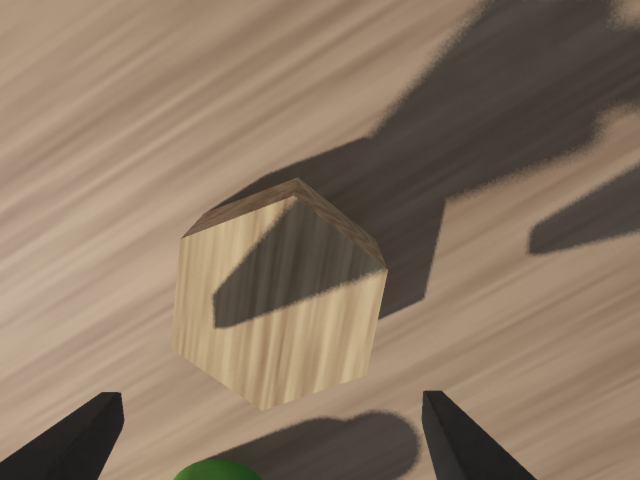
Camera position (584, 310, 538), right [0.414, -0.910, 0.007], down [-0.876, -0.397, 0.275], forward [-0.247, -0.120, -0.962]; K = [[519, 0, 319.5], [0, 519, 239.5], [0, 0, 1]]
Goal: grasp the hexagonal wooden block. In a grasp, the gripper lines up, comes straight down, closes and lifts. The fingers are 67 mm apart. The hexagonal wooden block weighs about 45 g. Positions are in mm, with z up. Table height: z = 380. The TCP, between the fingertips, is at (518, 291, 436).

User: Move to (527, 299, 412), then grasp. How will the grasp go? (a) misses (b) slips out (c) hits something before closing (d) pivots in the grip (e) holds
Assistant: a

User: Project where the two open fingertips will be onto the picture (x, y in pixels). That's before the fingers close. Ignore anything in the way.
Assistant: (138, 313) and (393, 312)

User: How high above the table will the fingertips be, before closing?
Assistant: 32 mm
